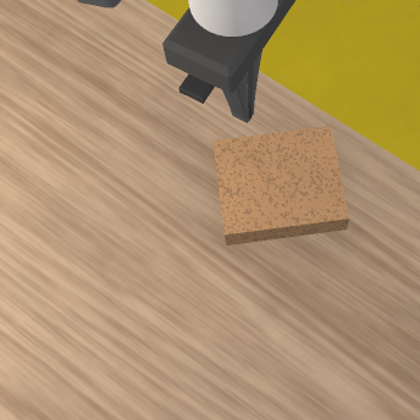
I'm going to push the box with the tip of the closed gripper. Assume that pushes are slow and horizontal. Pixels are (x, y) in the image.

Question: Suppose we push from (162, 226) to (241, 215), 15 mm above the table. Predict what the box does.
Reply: It slides, and turns counterclockwise by about 10° (seen from above).
